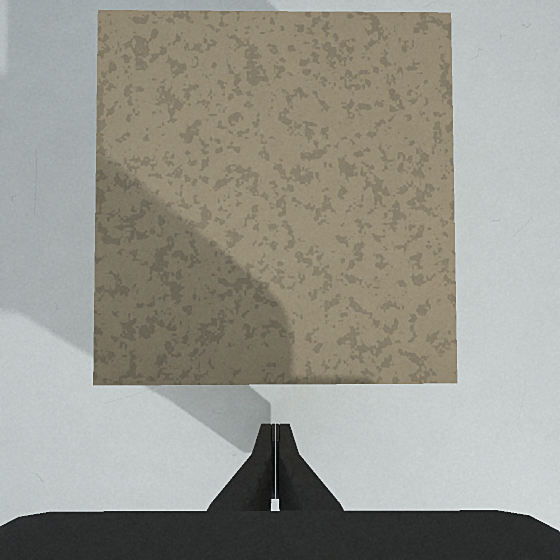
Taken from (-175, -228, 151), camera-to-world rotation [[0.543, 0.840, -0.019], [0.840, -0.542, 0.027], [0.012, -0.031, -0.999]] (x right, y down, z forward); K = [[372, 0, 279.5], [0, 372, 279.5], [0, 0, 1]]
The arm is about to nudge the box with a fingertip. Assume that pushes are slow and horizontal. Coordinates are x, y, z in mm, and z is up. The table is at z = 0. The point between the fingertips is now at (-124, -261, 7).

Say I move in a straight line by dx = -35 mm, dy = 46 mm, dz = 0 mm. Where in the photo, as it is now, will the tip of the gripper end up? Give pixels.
(324, 306)

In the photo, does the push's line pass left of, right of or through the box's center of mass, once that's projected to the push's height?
Right of it

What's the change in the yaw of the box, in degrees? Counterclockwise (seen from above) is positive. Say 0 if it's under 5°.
9
